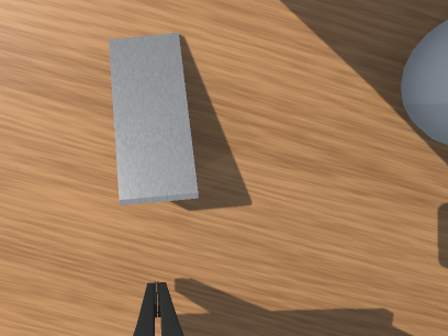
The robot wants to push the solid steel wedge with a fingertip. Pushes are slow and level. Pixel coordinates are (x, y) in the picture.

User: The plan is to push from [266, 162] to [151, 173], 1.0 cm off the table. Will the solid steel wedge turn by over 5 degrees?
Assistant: Yes
